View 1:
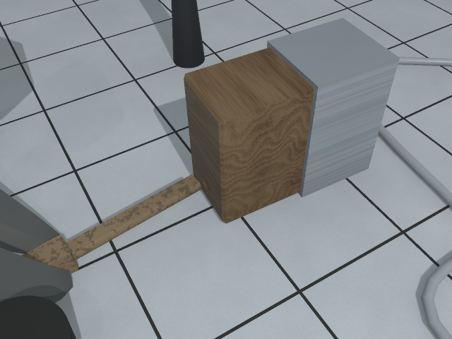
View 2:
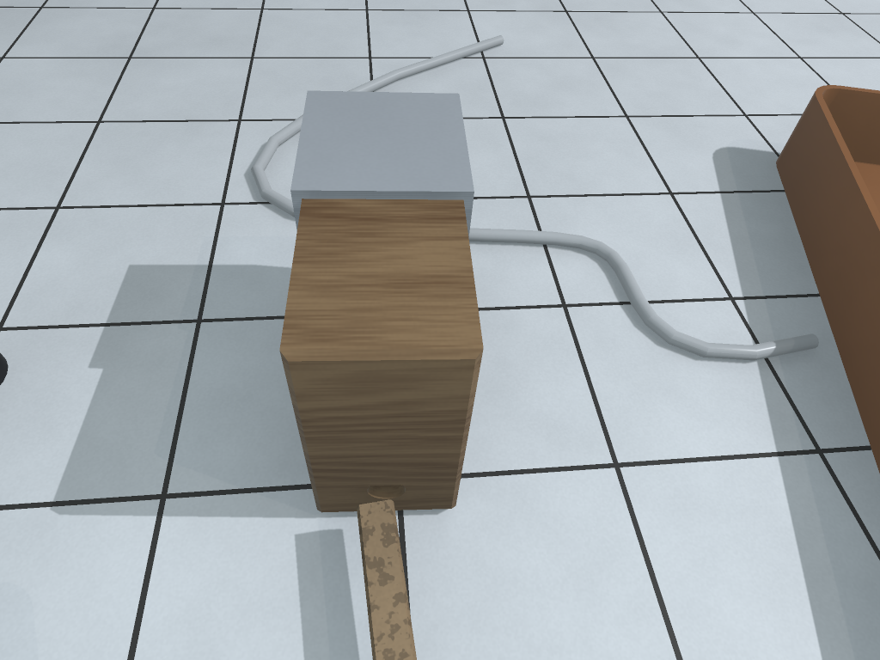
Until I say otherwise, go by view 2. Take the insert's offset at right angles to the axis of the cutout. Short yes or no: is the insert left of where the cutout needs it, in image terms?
Yes
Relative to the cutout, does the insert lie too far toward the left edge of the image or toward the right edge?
It lies too far toward the left edge.
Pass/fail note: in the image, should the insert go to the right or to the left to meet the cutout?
To the right
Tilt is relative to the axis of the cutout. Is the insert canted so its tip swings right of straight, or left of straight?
Left
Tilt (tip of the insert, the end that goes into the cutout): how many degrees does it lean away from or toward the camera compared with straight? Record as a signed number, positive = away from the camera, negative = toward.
-2°
